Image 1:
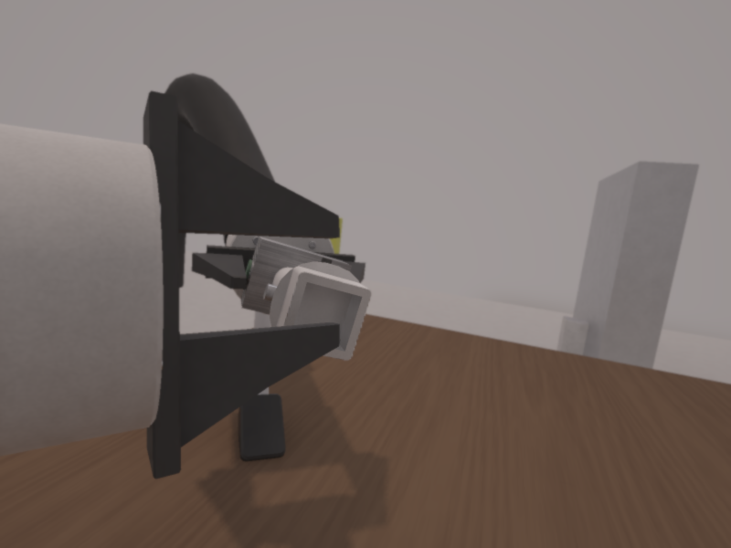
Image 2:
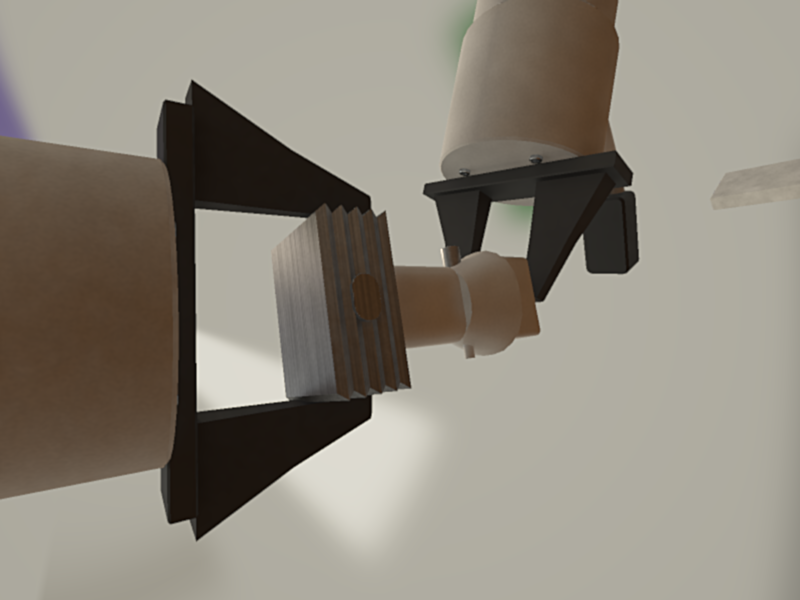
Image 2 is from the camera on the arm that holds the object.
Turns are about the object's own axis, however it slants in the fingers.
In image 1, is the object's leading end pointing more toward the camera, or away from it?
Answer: toward

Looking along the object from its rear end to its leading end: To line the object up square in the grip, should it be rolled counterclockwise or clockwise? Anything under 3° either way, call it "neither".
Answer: clockwise

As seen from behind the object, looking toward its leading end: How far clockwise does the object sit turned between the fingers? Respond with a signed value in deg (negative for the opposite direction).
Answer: -12

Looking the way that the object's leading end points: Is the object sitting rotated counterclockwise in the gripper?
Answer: yes
